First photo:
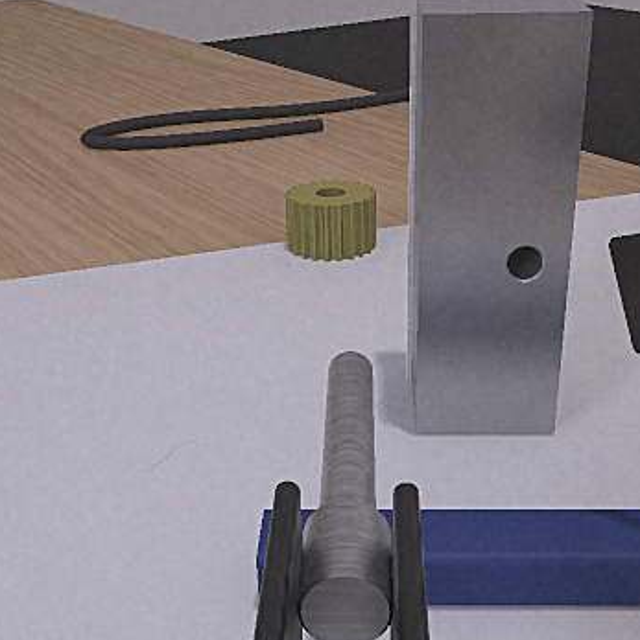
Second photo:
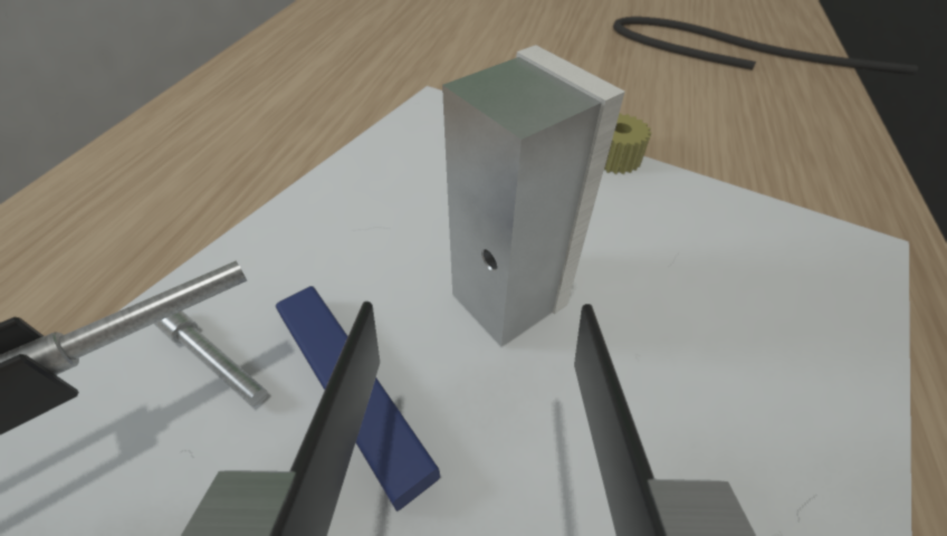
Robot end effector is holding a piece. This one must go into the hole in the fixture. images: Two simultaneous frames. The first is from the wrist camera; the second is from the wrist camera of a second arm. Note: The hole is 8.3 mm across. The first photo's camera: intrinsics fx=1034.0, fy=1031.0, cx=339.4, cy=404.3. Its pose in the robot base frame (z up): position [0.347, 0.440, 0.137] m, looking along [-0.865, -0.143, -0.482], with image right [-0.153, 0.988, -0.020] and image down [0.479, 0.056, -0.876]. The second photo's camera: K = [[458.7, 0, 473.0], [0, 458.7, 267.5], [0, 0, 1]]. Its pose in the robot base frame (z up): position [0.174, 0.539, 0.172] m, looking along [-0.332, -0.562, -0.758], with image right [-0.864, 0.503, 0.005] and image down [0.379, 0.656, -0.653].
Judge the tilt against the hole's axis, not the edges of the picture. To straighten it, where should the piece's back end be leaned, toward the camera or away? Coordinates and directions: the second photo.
It should be leaned away from the camera.
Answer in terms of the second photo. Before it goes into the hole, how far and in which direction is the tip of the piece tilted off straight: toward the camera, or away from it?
2° away from the camera
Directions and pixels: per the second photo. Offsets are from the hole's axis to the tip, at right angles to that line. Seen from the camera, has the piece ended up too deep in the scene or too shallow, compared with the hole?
Too deep
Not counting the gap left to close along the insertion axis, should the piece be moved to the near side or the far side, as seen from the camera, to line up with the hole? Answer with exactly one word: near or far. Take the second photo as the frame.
near
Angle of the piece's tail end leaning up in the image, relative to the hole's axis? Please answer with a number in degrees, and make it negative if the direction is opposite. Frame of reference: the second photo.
1
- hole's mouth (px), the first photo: (525, 263)
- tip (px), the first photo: (350, 371)
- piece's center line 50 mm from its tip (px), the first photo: (346, 537)
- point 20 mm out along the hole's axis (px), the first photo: (537, 296)
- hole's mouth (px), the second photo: (489, 260)
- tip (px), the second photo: (241, 270)
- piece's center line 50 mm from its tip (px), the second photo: (64, 349)
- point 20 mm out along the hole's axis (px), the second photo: (444, 286)
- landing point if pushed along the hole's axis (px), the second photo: (426, 185)
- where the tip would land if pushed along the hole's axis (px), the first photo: (355, 230)
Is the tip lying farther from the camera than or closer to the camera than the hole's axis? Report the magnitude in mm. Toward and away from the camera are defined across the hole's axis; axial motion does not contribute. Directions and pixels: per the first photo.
closer, 16.0 mm
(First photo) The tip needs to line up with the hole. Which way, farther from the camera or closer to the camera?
farther
